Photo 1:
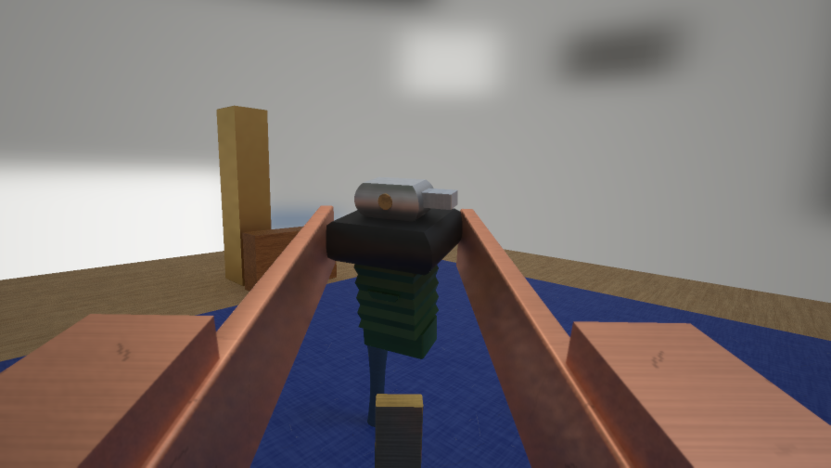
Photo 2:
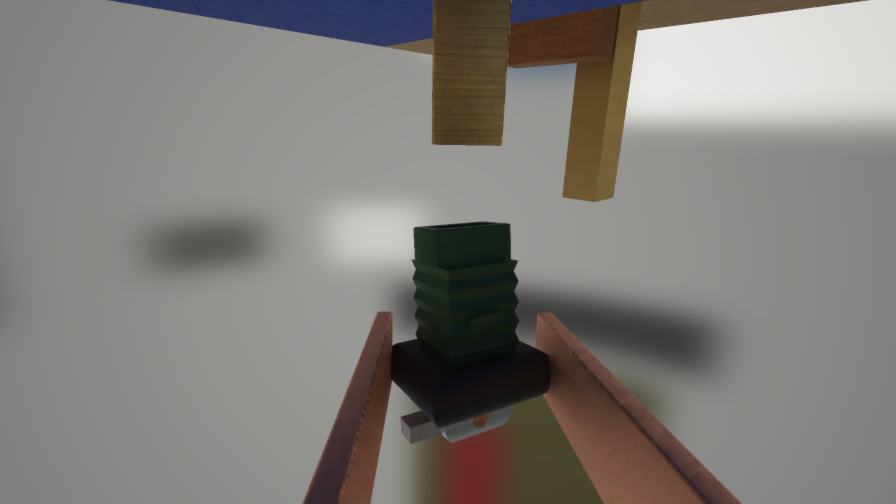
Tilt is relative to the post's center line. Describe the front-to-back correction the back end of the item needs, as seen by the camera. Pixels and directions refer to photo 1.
Leaning away from the camera
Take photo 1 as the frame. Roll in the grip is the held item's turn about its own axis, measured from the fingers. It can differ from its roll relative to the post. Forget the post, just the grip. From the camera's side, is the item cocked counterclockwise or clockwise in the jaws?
clockwise
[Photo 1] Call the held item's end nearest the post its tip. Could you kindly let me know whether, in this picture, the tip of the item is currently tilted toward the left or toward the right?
The tip is tilted toward the right.
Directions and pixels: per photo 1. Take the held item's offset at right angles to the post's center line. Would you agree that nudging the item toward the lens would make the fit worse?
No
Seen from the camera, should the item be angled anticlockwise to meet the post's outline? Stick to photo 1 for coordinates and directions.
Yes
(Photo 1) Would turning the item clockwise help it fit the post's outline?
No.
